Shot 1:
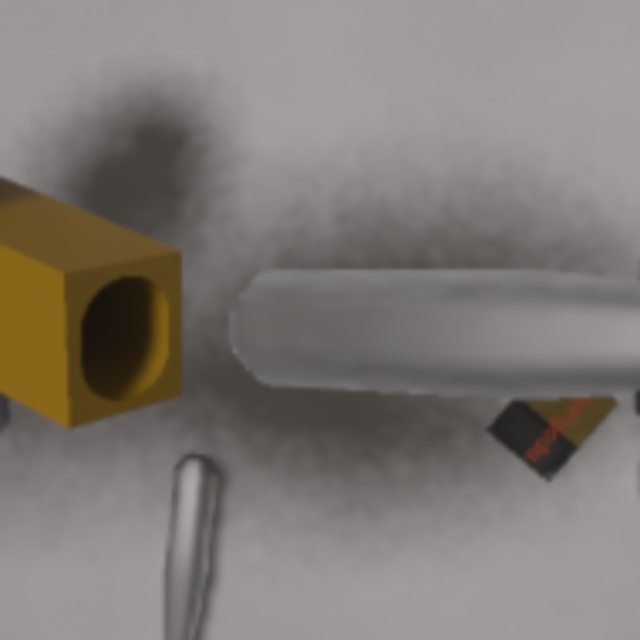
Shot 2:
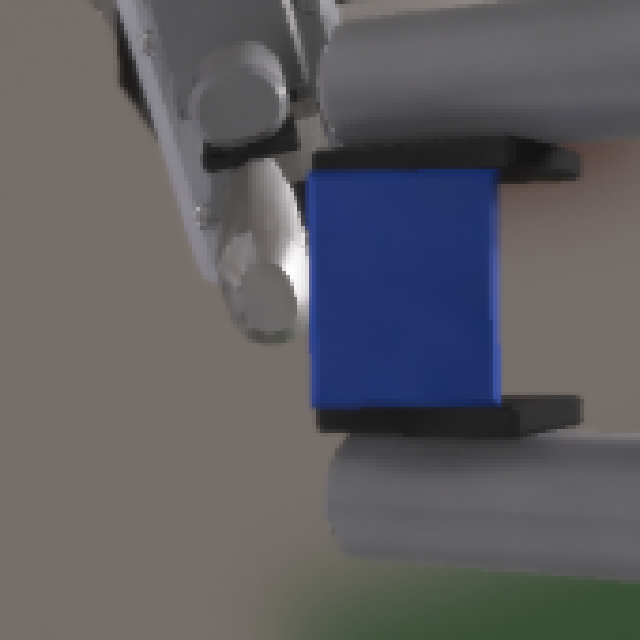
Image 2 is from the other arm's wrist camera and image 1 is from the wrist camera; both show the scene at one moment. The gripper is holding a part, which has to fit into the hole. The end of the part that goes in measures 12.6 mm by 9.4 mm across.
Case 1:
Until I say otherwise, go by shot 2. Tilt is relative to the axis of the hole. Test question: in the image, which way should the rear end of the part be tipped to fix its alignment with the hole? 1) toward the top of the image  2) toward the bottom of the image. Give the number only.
2
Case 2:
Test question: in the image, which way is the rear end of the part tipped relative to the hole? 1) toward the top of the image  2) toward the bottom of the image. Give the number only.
1
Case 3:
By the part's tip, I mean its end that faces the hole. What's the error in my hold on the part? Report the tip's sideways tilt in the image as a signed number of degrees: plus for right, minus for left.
4°
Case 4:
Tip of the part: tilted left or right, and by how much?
Right by 4°
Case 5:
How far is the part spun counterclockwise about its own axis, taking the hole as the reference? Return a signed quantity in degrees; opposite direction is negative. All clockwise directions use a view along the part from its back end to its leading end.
-14
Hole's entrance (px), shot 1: (126, 338)
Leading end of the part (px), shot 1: (249, 327)
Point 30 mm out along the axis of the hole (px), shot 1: (328, 435)
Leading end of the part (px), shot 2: (268, 297)
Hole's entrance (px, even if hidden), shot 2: (389, 295)
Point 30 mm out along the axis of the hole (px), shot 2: (383, 297)
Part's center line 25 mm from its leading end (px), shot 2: (264, 242)
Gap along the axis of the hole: 4.3 mm
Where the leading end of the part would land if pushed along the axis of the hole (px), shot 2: (265, 297)
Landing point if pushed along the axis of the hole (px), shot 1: (223, 315)
